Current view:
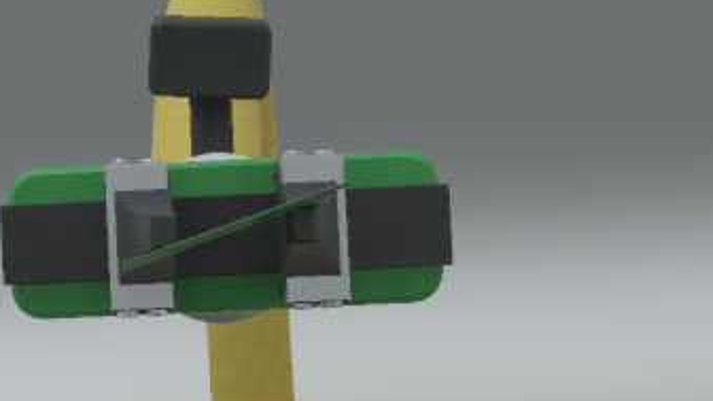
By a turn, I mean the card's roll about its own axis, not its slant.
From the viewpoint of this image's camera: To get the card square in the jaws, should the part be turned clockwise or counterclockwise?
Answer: Clockwise
